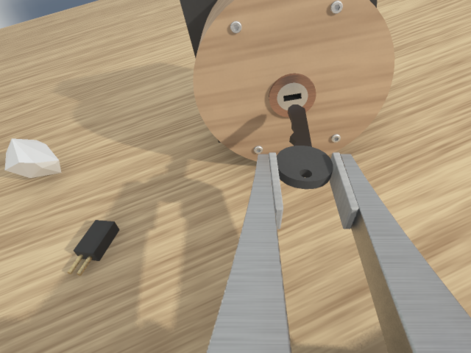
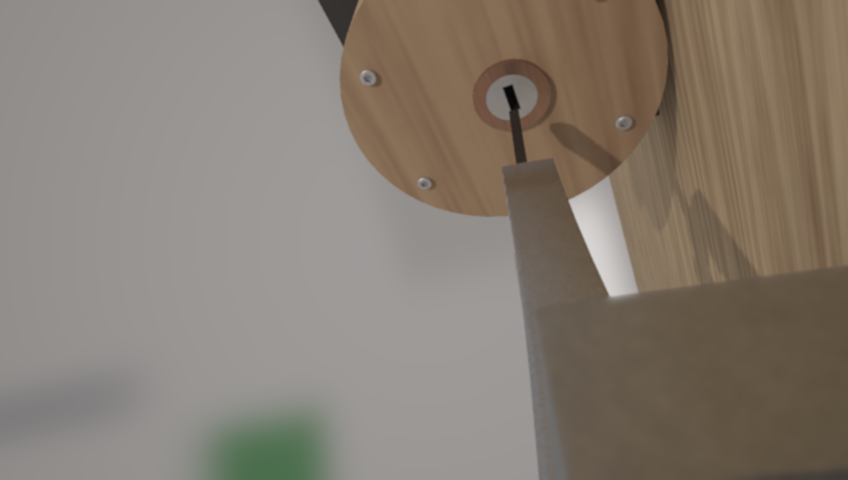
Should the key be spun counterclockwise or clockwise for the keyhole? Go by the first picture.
Counterclockwise
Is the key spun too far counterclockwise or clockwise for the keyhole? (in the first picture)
Clockwise
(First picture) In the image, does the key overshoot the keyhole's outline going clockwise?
Yes.
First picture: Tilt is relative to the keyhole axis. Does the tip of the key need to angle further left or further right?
Further left
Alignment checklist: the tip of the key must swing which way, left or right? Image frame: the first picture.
left
